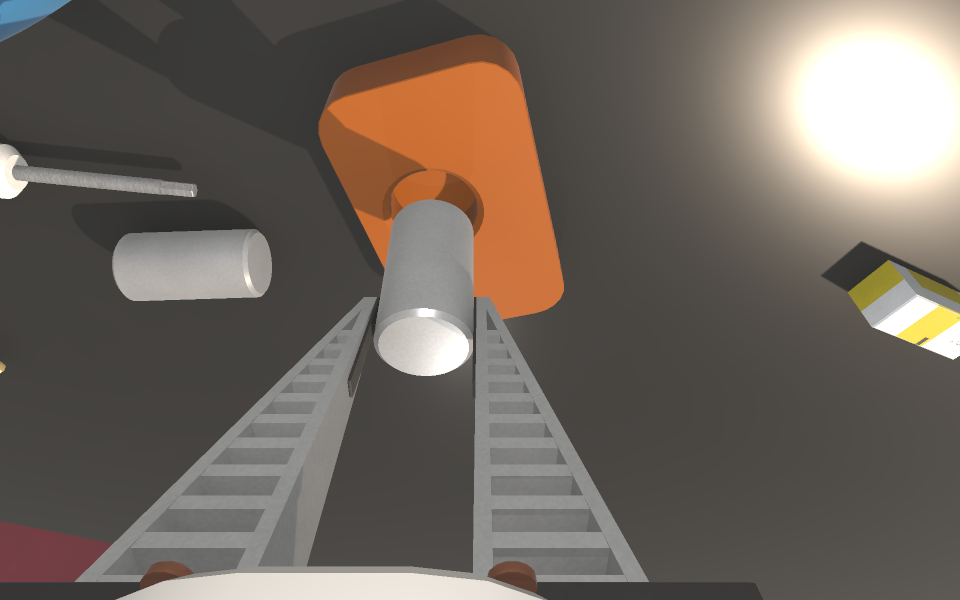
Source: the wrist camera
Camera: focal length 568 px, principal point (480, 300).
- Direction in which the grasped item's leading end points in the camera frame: [-0.01, -0.70, 0.72]
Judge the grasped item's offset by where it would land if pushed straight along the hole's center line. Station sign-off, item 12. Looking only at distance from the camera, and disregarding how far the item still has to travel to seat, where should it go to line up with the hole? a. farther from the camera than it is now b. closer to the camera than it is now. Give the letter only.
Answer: a
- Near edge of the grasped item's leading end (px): (435, 200)
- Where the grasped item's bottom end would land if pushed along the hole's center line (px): (434, 207)
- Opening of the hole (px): (433, 212)
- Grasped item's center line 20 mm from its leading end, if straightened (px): (429, 275)
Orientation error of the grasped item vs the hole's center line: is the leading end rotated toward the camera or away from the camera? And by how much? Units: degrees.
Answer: 0°
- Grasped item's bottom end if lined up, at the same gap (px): (431, 236)
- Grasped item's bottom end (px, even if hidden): (432, 231)
